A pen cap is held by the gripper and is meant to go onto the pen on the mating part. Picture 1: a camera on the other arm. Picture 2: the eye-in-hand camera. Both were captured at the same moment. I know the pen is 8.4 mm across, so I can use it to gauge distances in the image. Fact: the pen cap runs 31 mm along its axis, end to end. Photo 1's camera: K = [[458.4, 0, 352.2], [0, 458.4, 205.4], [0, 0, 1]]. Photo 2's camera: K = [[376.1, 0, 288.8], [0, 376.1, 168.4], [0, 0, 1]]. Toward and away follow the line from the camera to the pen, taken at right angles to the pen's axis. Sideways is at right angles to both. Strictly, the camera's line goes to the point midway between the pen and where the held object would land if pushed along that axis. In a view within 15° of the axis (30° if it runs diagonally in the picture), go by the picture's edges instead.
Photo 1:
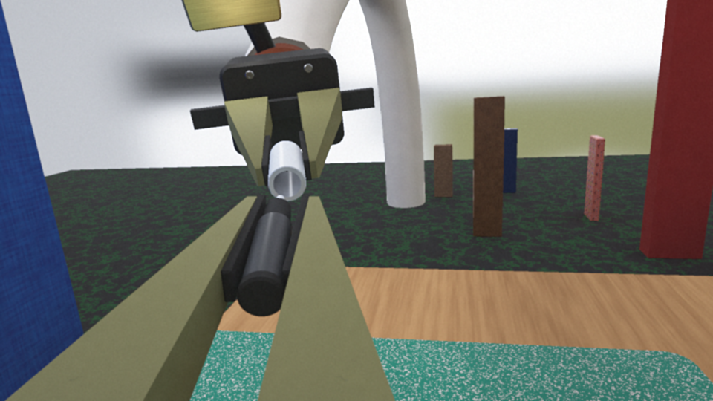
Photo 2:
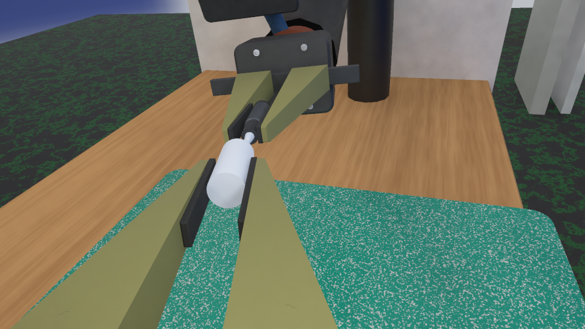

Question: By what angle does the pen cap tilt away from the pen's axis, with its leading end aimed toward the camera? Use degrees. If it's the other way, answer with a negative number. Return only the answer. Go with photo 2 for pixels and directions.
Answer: -2

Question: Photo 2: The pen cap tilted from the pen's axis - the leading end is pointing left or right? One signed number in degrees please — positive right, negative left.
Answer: -4

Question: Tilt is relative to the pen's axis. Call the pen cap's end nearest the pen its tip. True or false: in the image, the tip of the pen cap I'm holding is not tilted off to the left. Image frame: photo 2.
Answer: False

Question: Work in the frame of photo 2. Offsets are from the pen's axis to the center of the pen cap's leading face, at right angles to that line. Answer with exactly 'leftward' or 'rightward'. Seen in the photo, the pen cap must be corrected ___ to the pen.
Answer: rightward

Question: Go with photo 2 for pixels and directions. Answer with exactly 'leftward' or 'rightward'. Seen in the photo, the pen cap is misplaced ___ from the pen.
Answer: leftward
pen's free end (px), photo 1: (280, 198)
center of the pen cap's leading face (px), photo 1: (287, 184)
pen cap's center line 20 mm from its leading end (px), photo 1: (286, 165)
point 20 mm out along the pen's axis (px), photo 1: (284, 176)
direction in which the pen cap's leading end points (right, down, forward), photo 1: [0.14, 0.39, -0.91]
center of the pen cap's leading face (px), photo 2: (238, 153)
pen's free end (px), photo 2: (246, 142)
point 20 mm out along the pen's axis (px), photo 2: (237, 161)
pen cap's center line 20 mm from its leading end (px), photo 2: (231, 175)
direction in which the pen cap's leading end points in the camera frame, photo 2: [-0.01, -0.41, 0.91]
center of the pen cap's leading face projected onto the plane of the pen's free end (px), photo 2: (243, 142)
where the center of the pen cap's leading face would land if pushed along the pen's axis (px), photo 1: (284, 198)
